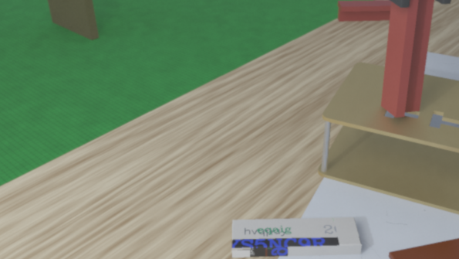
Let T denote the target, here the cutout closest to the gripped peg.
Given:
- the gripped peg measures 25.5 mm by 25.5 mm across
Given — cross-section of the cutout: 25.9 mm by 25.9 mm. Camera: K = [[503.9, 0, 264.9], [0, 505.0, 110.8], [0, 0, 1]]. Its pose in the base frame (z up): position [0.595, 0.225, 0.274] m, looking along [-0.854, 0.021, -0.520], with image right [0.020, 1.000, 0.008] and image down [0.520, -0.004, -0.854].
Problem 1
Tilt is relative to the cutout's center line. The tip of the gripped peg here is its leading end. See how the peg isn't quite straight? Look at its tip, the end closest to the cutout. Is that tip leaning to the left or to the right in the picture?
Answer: Right
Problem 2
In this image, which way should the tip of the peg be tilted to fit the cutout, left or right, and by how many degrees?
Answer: Left, 3 degrees
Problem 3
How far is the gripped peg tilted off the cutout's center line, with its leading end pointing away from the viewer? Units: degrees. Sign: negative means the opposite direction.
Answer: -8
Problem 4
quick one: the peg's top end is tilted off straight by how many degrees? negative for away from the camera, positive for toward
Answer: -8°
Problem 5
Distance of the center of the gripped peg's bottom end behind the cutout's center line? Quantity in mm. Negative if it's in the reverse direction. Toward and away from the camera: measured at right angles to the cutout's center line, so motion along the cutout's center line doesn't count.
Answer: -0.7
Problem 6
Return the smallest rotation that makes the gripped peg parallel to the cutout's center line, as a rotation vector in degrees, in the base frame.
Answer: [0, 9, 0]
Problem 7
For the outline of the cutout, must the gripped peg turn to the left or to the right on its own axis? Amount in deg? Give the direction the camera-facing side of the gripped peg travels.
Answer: Left, 39°
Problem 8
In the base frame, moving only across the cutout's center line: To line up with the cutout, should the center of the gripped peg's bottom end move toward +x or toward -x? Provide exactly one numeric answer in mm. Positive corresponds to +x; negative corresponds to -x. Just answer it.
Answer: -0.4
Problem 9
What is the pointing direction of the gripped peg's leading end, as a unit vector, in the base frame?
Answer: [0.16, 0.00, -0.99]
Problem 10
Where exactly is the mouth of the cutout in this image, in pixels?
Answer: (402, 111)
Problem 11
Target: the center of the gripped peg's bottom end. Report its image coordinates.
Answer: (402, 110)
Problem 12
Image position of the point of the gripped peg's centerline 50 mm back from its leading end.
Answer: (409, 50)
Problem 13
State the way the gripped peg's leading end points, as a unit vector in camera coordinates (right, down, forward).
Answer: [-0.01, 0.92, 0.38]
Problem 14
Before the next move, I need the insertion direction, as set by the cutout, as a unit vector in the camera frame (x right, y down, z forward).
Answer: [-0.01, 0.85, 0.52]
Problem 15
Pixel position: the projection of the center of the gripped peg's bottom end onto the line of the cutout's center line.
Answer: (403, 109)
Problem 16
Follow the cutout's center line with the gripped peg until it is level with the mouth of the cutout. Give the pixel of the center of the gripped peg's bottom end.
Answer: (401, 112)
